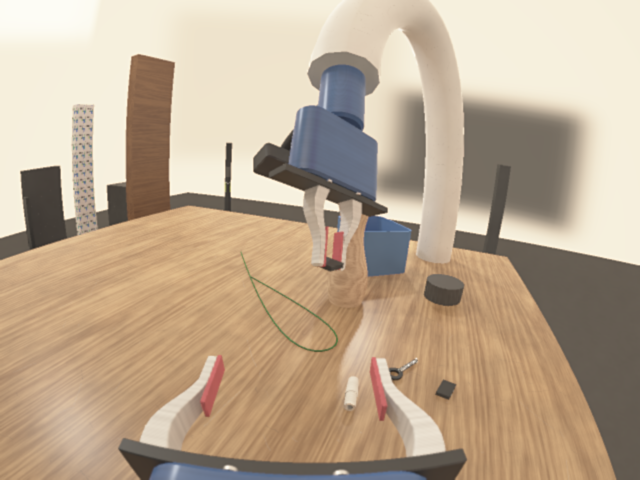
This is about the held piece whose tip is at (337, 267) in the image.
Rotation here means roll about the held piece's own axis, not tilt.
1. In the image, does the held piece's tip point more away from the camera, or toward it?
toward
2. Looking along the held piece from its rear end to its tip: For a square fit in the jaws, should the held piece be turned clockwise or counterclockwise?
counterclockwise
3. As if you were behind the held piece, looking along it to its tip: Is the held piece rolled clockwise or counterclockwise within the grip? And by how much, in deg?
clockwise, 19 degrees
